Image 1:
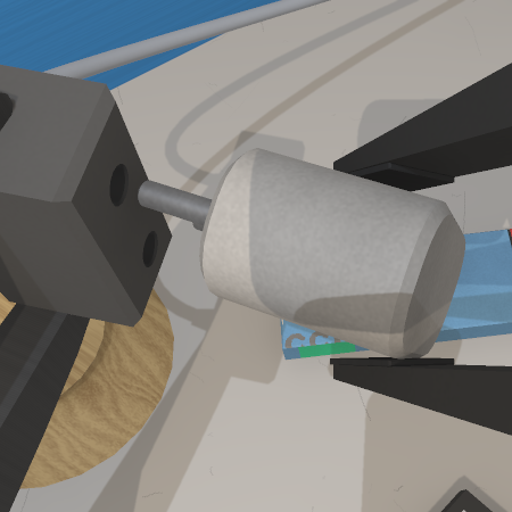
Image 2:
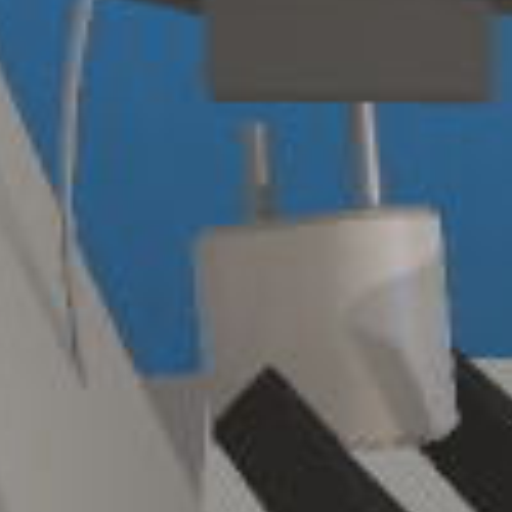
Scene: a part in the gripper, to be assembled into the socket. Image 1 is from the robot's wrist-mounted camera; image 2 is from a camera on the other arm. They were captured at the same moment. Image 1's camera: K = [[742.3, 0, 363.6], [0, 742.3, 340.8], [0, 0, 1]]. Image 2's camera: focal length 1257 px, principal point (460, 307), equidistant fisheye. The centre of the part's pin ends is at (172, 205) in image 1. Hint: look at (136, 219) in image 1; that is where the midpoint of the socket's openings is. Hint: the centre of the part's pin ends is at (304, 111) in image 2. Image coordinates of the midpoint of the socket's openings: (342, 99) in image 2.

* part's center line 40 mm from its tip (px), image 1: (381, 272)
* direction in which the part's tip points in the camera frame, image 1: [-0.92, -0.32, 0.25]
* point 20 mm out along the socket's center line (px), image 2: (341, 237)
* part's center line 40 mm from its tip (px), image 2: (327, 378)
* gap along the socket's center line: 2.2 mm
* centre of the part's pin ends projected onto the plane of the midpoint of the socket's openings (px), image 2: (304, 97)
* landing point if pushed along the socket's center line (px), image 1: (160, 203)
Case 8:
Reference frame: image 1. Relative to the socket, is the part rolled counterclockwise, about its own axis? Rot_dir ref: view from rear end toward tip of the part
yes
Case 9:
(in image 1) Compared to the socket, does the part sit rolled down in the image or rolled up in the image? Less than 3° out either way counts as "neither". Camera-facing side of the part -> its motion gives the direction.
down
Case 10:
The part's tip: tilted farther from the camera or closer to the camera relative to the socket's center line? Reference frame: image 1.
farther
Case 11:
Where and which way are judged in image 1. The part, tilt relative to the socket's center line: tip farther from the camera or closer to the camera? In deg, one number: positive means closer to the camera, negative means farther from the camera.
-11
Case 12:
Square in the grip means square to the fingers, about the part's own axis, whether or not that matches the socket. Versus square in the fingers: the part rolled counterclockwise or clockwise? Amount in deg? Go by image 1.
clockwise, 3°
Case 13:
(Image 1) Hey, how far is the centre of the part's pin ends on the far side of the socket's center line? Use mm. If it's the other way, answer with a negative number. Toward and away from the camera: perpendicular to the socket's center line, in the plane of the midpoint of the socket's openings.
9.5
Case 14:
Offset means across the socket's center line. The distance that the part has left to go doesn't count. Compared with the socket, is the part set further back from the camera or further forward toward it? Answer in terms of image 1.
Further back
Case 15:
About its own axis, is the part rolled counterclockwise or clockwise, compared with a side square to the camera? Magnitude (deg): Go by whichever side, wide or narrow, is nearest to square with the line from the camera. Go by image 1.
clockwise, 4°
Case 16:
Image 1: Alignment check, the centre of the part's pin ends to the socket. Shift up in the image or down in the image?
down
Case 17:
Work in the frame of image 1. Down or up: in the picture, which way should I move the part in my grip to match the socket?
down
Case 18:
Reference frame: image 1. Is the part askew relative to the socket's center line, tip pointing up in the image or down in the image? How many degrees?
up, 6°
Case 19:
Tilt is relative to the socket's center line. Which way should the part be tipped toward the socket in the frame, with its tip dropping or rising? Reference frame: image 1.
dropping
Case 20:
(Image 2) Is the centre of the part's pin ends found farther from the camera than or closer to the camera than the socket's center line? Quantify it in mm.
farther, 8.5 mm
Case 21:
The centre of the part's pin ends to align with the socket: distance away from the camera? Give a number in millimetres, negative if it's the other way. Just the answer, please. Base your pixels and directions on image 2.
-8.5
